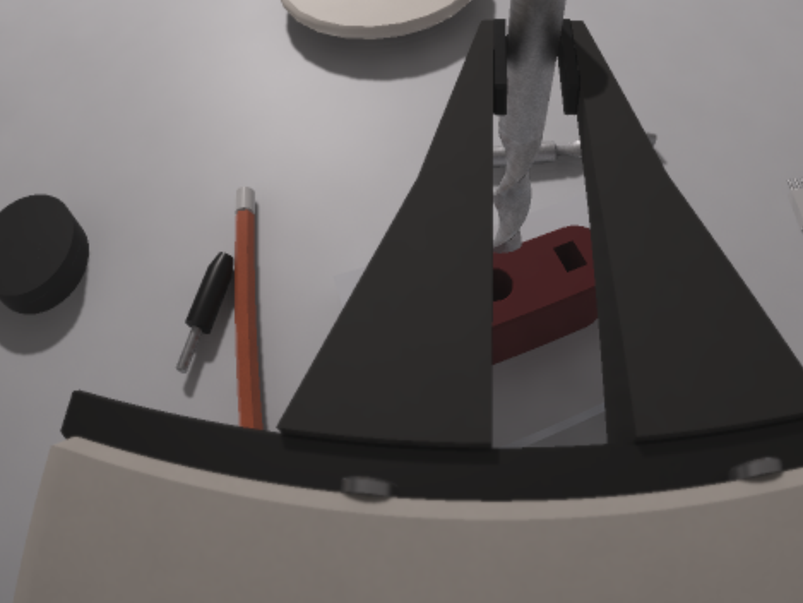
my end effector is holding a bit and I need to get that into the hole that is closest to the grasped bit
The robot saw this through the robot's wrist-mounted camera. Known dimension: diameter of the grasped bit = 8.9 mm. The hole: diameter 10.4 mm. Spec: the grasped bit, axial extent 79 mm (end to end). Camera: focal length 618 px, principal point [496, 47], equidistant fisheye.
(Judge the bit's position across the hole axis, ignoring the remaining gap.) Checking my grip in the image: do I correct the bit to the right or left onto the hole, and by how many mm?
Left, 2 mm

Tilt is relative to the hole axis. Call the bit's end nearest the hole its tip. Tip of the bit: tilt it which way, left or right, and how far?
2° to the right

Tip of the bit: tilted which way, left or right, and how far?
2° to the left

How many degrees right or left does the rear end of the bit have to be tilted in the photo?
2° left.

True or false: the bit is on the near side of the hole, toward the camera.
True

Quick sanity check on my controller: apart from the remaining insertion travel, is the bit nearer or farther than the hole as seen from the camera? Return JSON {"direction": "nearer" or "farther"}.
{"direction": "nearer"}
